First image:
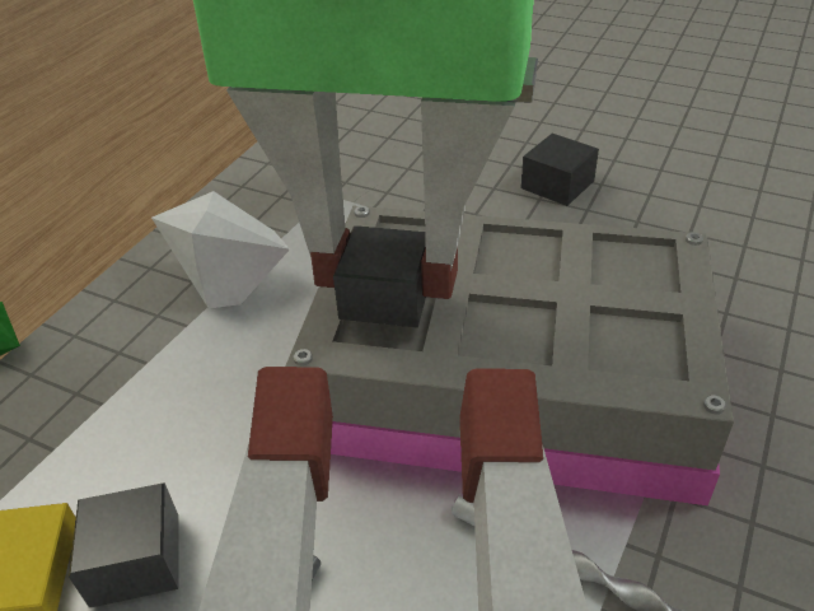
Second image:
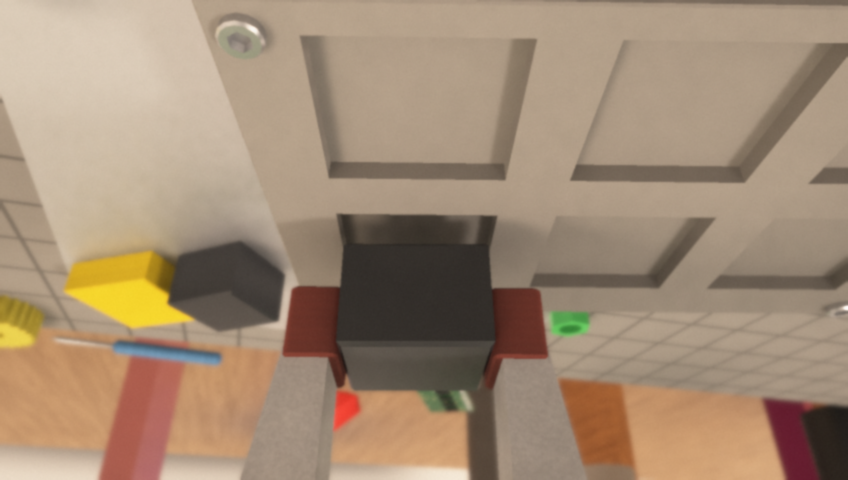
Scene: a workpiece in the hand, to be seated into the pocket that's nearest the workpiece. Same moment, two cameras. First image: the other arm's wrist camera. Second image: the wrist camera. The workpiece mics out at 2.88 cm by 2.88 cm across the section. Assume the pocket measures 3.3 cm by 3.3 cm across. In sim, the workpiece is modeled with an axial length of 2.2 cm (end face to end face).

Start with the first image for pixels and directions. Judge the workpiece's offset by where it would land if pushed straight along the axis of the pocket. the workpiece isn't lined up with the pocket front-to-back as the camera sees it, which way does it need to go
forward, toward the camera
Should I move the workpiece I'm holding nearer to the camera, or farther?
I should move it nearer.
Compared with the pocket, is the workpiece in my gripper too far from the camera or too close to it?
It's too far from the camera.
